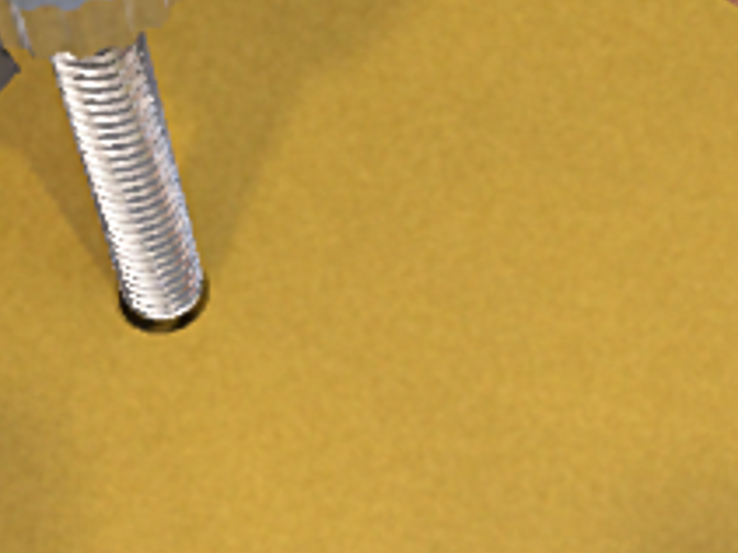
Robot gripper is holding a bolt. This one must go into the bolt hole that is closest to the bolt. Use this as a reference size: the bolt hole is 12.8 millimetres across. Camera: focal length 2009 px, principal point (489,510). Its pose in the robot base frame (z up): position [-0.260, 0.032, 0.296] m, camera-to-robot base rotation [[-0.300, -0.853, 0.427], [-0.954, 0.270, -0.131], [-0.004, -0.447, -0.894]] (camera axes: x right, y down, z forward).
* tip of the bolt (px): (163,287)
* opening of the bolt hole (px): (161,292)
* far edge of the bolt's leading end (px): (154,255)
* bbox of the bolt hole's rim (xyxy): [118, 256, 205, 330]
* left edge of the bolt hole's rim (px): (118,303)
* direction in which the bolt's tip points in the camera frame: [0.00, 0.45, 0.89]
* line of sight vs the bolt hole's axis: 34°
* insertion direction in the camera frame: [0.00, 0.45, 0.89]
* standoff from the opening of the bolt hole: 2 mm
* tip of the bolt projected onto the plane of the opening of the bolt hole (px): (165,295)
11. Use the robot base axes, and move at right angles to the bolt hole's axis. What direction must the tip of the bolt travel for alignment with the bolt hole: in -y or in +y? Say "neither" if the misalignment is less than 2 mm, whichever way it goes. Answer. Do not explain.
neither
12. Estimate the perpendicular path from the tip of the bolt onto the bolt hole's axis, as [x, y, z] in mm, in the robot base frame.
[0.6, 0.4, 0.0]
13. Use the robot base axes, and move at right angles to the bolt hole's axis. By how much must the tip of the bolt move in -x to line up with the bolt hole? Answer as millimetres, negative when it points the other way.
-1
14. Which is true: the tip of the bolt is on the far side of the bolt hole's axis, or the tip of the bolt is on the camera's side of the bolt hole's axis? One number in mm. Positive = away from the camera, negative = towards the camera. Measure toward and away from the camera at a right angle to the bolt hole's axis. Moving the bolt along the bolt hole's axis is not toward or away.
-1
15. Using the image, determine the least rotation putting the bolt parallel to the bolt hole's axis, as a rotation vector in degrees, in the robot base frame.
[0, 0, 0]
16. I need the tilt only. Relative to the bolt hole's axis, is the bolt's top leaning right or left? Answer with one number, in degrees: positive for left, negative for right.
0
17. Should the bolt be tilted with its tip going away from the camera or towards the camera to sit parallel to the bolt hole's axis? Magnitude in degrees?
0°
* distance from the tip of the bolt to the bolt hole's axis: 1 mm
